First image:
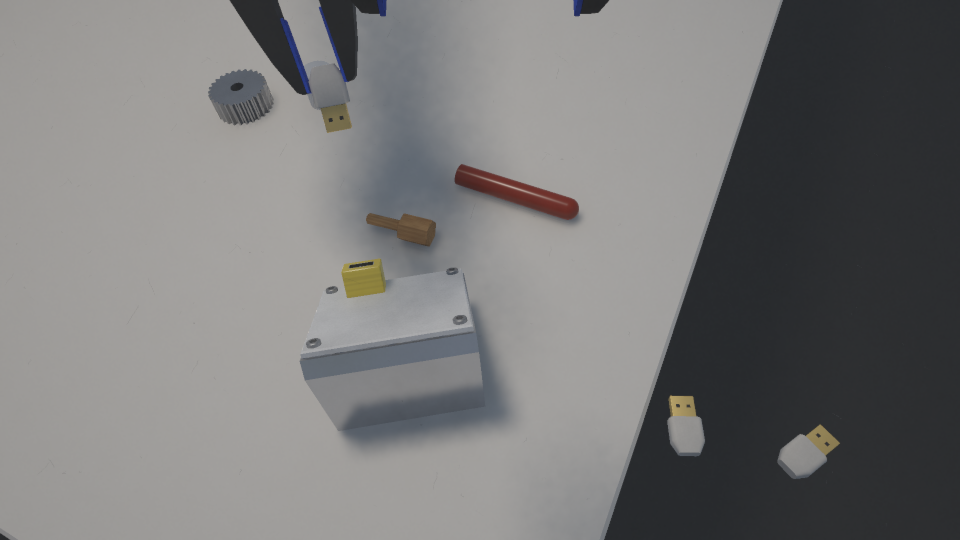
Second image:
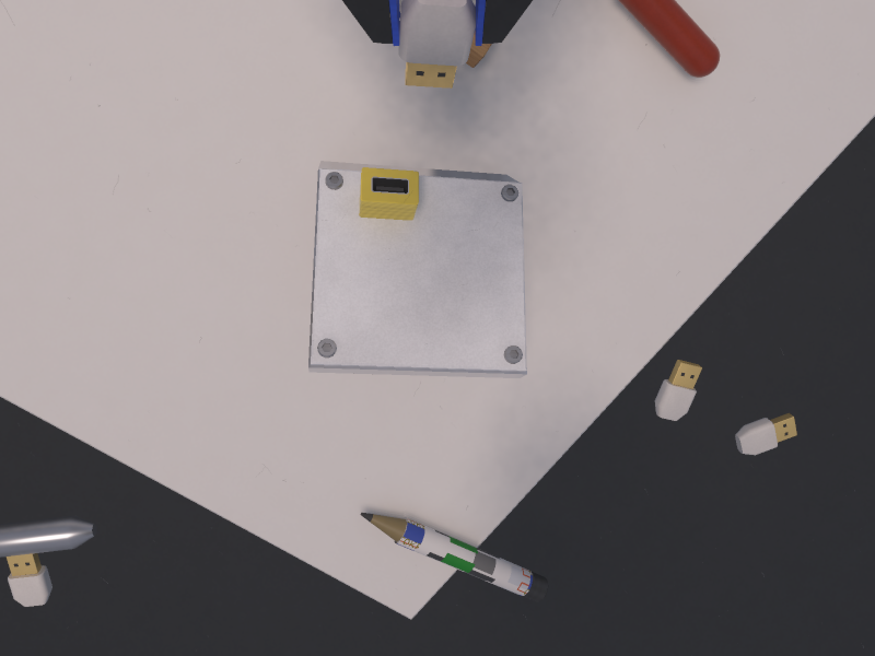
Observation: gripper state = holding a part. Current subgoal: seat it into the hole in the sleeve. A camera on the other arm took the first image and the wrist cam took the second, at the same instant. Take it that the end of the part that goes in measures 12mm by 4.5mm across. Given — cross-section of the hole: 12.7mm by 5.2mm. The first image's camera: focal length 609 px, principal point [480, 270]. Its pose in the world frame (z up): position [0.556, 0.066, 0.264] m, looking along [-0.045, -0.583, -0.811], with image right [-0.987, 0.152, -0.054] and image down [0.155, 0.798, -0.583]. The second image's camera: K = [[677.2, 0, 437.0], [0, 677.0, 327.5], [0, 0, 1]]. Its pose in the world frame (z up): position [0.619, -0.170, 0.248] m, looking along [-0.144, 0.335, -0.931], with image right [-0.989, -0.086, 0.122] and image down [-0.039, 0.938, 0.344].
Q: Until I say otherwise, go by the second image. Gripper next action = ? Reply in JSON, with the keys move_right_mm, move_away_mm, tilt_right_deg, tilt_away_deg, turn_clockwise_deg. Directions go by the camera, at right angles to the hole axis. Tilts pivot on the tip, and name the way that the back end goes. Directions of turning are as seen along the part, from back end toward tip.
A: {"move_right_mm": -4.6, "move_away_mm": 3.1, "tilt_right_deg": 3, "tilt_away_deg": 1, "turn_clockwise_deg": 0}
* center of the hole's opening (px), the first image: [361, 264]
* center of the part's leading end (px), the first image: [339, 130]
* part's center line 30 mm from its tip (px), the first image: [323, 66]
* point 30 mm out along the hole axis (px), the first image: [349, 211]
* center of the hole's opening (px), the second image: [390, 185]
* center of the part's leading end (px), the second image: [428, 79]
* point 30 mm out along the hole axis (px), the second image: [398, 144]
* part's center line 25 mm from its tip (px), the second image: [439, 12]
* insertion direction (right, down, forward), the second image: [-0.15, 0.23, 0.96]
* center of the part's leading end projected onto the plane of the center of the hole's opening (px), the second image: [401, 196]
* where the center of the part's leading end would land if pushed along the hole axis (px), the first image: [368, 266]
